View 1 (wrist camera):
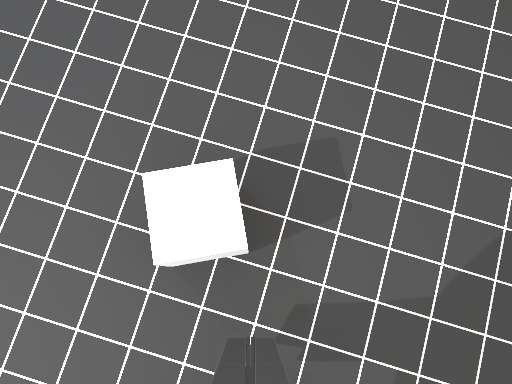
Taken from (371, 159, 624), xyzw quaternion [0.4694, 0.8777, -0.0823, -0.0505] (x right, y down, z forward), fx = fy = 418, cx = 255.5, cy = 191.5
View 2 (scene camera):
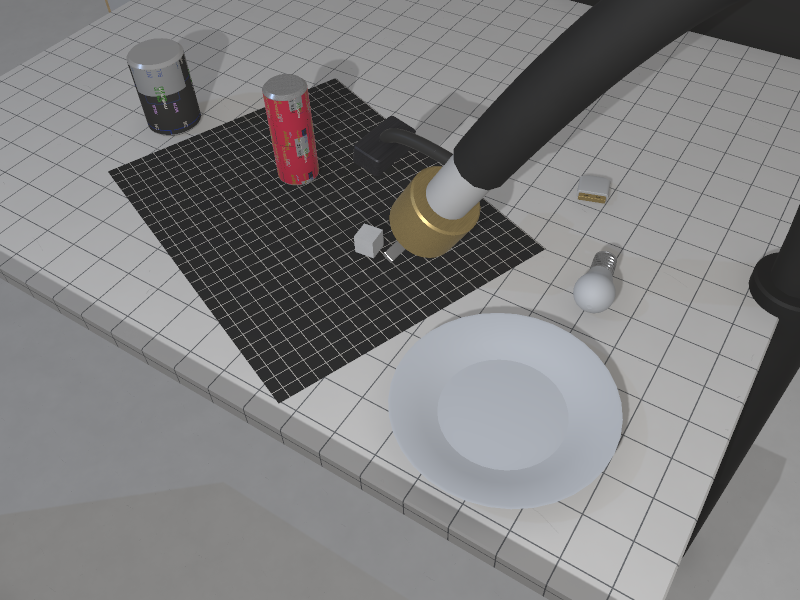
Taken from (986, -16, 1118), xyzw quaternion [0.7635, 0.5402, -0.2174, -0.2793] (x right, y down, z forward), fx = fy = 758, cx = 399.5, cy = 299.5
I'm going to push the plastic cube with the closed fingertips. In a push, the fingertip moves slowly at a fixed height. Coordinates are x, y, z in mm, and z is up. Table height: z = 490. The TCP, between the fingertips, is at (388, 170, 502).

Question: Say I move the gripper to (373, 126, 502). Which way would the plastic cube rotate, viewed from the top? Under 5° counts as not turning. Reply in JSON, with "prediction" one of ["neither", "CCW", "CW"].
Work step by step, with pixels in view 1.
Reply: The push goes from (250, 351) to (155, 215).
In view 1, it goes mostly up.
The center of mass is at (199, 216).
The push's line passes left of the center of mass.
Pushing up, left of the center of mass, turns it clockwise.
Answer: {"prediction": "CW"}
